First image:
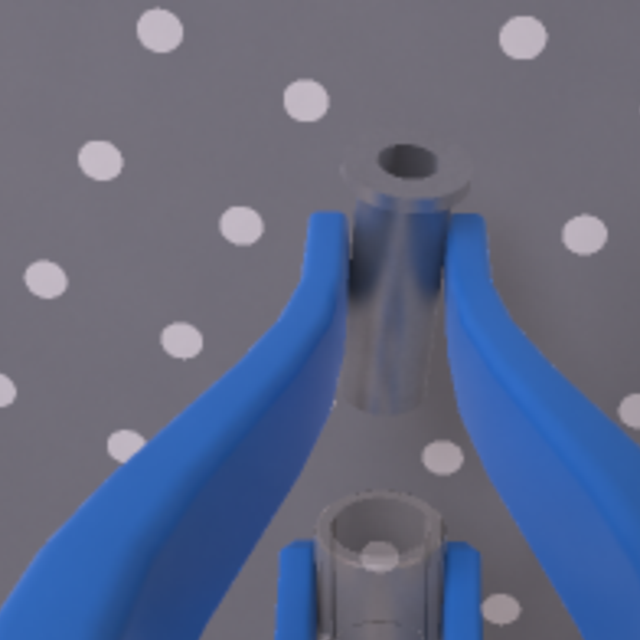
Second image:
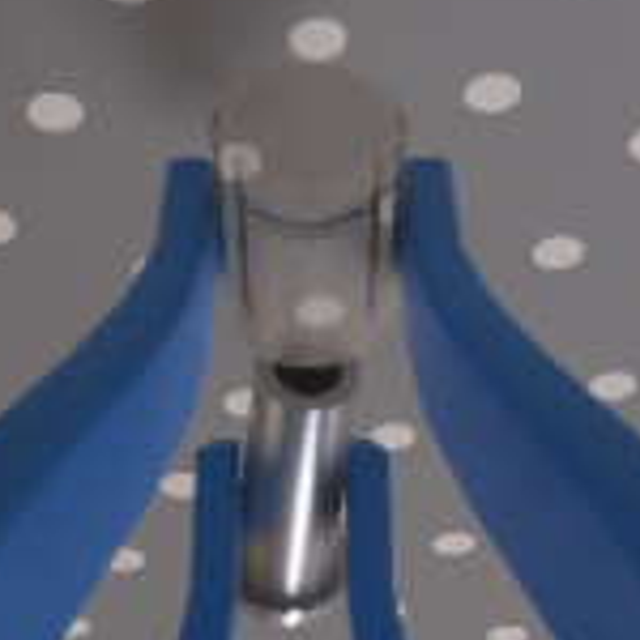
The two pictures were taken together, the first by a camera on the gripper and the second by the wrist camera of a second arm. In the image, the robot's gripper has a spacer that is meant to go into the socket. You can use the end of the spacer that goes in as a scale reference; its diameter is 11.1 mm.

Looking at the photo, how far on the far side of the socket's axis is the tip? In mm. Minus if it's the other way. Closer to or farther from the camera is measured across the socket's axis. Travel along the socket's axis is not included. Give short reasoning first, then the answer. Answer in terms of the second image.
The second image: tip at x=307, y=369, socket at x=308, y=294
The first image: tip at x=382, y=385, socket at x=380, y=526
Let g be the gap along the axis, d the offset away from the second image's camera, and s the offset to the right in the second image
s ≈ -0.1 mm
In the second image it looks 7.6 mm out along the axis: 0.57 g - 0.82 d = 7.6
In the first image it looks 17.1 mm out along the axis: 0.81 g + 0.59 d + 0.01 s = 17.1
Solving: g = 18.5 mm, d = 3.6 mm
Final answer: 3.6
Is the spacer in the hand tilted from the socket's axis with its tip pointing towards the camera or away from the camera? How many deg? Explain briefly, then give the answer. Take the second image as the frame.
Tip at x=307, y=369
30 mm back along its center line: x=284, y=551
If it were straight, that would be at x=307, y=512
The difference has a component of 41.3 px towards the camera
At about 7.98 px/mm, that's 41.3 / 7.98 = 5.2 mm
Its rear end leans asin(5.2 / 30) = 10° that way, so its tip points away from the camera
Final answer: away, 10 degrees
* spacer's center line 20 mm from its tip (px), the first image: x=397, y=256
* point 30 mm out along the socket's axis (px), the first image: x=381, y=318
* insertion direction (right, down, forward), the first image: [-0.01, 0.92, 0.40]
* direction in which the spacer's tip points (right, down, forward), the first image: [-0.09, 0.83, 0.55]
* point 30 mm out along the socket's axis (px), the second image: x=308, y=456
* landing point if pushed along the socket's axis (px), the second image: x=307, y=264
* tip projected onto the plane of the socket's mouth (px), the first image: x=381, y=510
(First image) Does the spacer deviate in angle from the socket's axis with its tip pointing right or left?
left
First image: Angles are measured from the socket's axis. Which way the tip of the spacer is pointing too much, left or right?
It points too much to the left.
